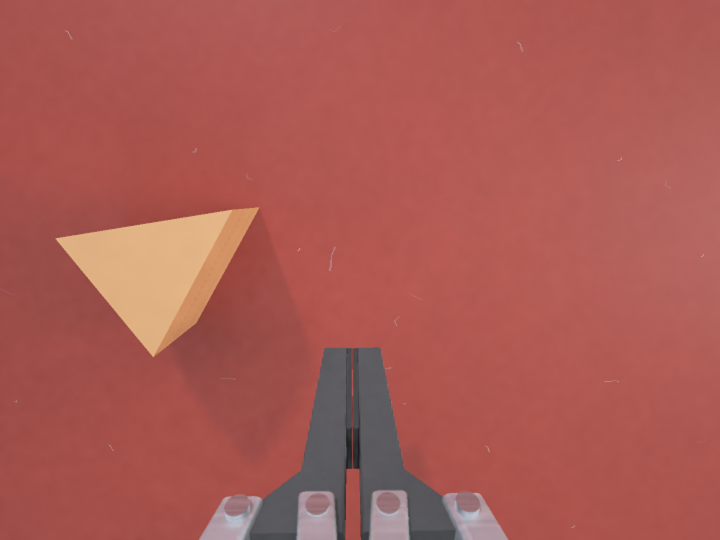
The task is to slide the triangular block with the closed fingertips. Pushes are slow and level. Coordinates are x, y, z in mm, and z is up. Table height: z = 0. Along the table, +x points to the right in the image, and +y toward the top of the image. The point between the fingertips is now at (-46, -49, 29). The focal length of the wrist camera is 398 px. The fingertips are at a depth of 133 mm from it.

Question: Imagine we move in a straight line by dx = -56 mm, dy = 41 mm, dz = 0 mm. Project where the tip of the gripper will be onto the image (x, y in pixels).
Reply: (172, 243)

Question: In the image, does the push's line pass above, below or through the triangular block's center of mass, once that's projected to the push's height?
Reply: Above it

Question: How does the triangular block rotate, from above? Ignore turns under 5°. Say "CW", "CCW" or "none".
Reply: CCW
